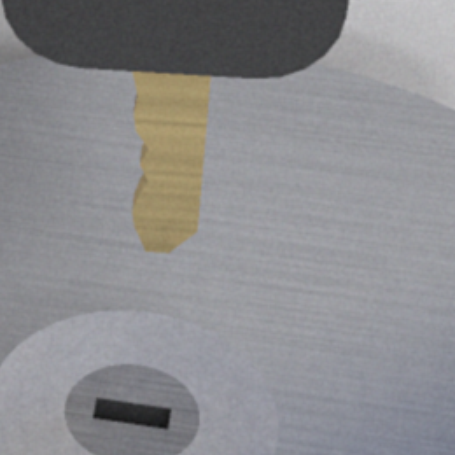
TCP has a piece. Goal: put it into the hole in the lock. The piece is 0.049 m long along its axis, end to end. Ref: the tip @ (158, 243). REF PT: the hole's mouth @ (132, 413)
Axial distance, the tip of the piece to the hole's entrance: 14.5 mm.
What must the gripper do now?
Tilt the piece's tail end 3° right, pivoting on its tip. Roll it 3° clockwise, as seen from its tail end. Shift the piece 0.0087 m towards the camera. Then guide it straight in.
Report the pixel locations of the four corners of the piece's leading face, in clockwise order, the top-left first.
(147, 233), (170, 234), (168, 253), (145, 251)
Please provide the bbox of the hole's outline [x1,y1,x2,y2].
[92, 397, 171, 430]
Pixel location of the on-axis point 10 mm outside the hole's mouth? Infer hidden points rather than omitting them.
(140, 341)
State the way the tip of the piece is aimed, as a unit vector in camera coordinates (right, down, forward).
[0.02, 0.64, 0.77]
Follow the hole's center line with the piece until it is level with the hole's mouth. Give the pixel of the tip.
(144, 350)
